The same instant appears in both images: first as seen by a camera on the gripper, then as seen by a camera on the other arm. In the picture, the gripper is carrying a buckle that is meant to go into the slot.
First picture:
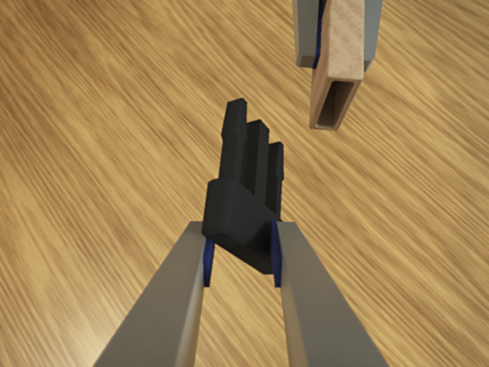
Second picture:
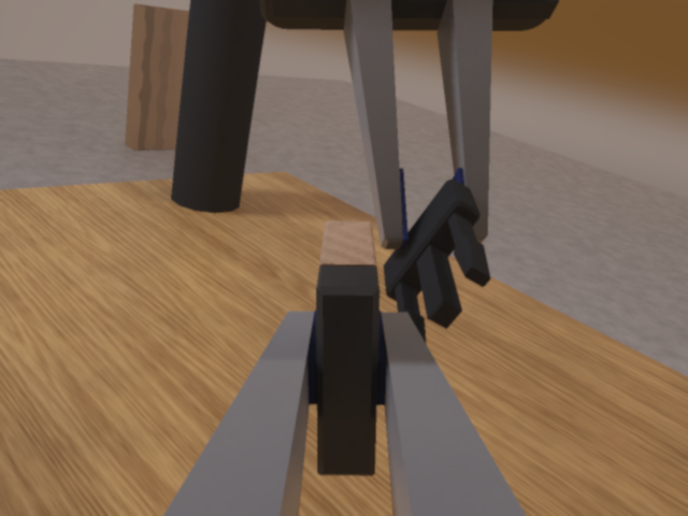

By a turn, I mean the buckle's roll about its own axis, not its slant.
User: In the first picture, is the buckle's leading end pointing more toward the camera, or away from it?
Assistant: away
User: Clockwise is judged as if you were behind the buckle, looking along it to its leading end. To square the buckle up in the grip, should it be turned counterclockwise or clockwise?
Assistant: clockwise
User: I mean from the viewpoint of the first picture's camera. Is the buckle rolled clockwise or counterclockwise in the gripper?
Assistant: counterclockwise
